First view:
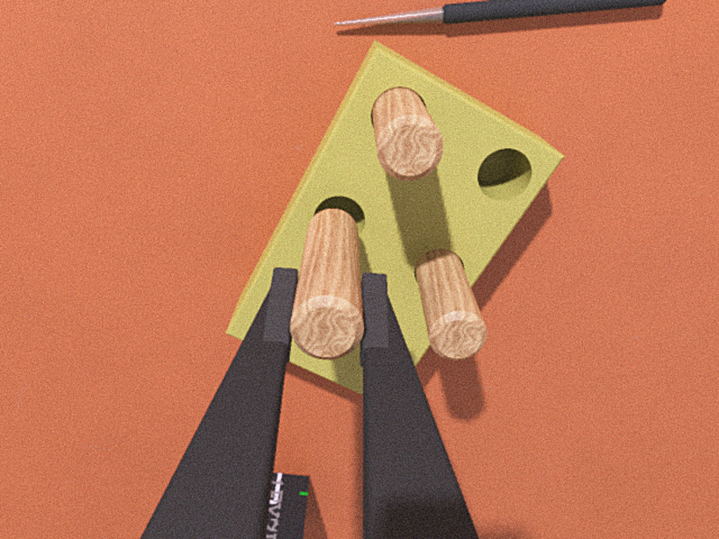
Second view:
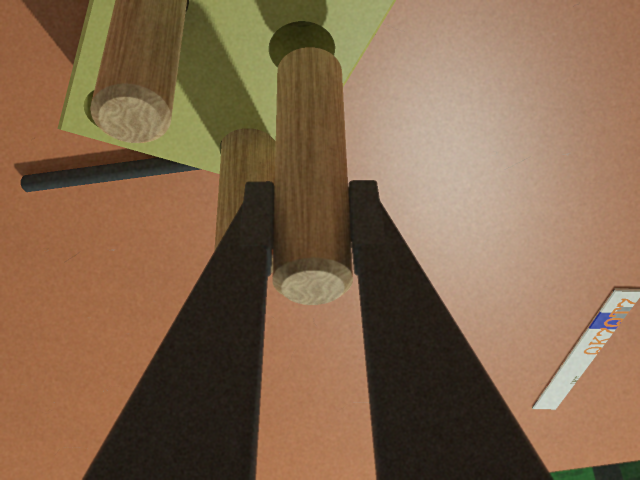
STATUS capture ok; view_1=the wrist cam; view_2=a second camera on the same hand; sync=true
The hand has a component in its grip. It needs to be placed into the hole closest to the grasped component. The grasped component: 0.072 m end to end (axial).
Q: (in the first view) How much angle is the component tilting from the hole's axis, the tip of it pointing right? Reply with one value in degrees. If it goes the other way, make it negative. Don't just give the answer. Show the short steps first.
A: Tip at [332, 231]
50 mm back along its center line: [329, 292]
If it were straight, that would be at [325, 298]
The difference has a component of 2.8 px right
At about 3.64 px/mm, that's 2.8 / 3.64 = 0.8 mm
Its rear end leans asin(0.8 / 50) = 1° that way, so its tip points left
Final answer: -1
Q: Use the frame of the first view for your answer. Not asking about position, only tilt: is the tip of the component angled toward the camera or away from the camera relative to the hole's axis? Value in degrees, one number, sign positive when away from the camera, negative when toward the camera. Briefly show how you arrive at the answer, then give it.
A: Tip at [332, 231]
50 mm back along its center line: [329, 292]
If it were straight, that would be at [325, 298]
The difference has a component of 6.1 px toward the camera
At about 3.21 px/mm, that's 6.1 / 3.21 = 1.9 mm
Its rear end leans asin(1.9 / 50) = 2° that way, so its tip points away from the camera
Final answer: 2
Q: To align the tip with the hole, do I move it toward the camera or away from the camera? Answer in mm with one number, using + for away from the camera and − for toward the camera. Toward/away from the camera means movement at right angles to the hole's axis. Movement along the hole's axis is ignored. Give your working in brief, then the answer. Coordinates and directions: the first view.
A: The first view: tip at [332, 231], hole at [339, 220]
The second view: tip at [309, 68], hole at [301, 49]
Let g be the gap along the axis, d the offset away from the first view's camera, and s the offset to the right in the first view
s ≈ -1.9 mm
In the first view it looks 3.9 mm out along the axis: 0.35 g + 0.94 d + 0.01 s = 3.9
In the second view it looks 5.1 mm out along the axis: 0.6 g - 0.8 d - 0.03 s = 5.1
Solving: g = 9.3 mm, d = 0.7 mm
Final answer: -0.7
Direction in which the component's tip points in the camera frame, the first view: [-0.01, -0.39, 0.92]
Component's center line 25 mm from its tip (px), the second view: [310, 133]
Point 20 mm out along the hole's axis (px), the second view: [303, 95]
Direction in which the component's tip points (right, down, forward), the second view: [-0.02, -0.80, 0.59]
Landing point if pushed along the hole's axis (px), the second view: [308, 47]
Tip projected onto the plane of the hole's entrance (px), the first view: [333, 221]
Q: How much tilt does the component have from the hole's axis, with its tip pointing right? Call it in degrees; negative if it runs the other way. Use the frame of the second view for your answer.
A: 1
